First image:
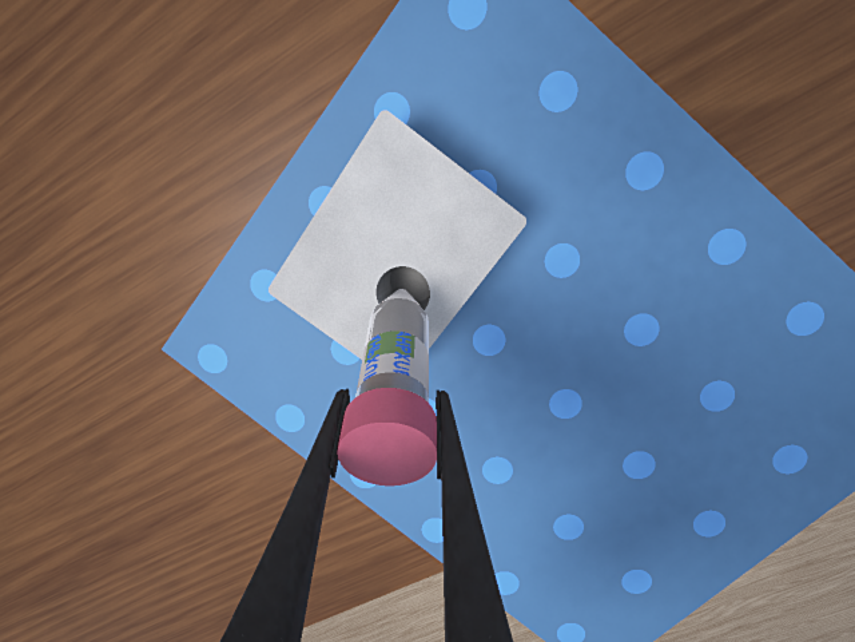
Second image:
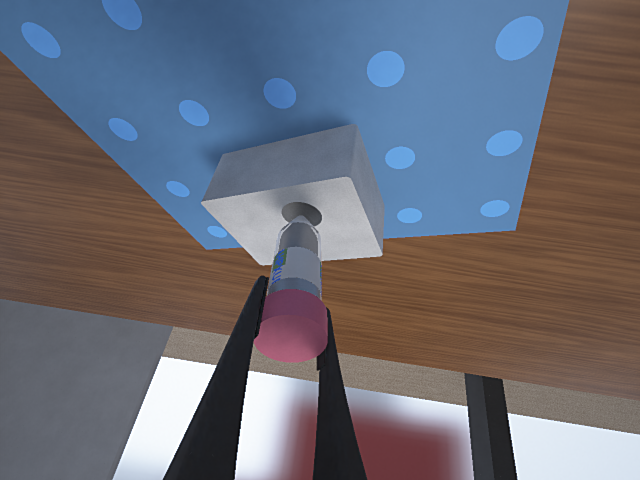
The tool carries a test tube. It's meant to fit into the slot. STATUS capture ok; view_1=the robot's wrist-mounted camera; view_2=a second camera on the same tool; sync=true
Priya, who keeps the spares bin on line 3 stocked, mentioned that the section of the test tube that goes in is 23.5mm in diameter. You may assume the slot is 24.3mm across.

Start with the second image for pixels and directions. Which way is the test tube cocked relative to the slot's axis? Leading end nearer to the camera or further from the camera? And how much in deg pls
further, 22°
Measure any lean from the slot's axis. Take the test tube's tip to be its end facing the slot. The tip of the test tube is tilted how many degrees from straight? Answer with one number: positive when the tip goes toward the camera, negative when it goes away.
-22°
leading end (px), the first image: (401, 294)
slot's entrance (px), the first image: (402, 293)
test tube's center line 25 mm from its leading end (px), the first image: (398, 328)
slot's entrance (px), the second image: (301, 215)
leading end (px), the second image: (301, 219)
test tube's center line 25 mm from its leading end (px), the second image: (298, 245)
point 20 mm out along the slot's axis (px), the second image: (295, 243)
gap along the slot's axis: 3 mm
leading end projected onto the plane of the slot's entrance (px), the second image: (301, 215)
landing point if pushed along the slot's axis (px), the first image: (402, 293)
